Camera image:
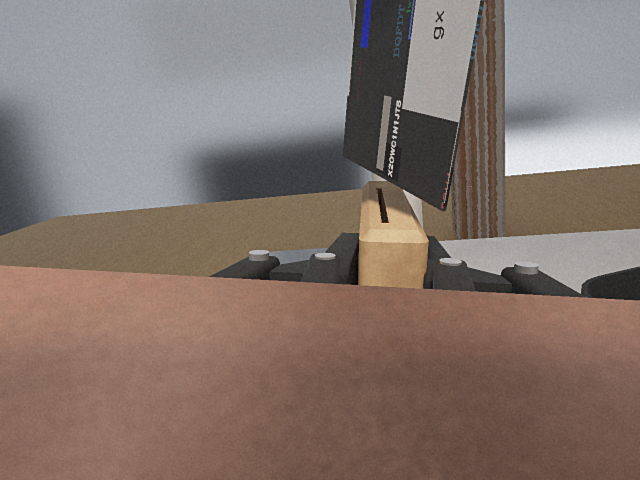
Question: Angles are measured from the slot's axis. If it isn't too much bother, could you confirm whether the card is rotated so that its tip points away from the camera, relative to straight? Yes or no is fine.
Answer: Yes
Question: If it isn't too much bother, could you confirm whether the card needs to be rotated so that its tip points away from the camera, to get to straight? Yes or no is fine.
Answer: No
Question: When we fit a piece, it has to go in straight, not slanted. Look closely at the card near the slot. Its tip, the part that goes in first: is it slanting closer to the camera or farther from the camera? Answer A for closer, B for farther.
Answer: B
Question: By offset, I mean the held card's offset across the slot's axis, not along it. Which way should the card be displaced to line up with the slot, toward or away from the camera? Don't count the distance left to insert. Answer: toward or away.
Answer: away
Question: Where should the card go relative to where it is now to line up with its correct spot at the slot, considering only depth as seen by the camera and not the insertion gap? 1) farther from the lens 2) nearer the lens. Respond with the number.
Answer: 1
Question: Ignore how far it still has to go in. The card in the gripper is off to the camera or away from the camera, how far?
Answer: To the camera, 10.0 mm.
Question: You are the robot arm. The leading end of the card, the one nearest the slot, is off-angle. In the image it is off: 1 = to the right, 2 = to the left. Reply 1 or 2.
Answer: 2
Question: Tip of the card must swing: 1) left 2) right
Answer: 2
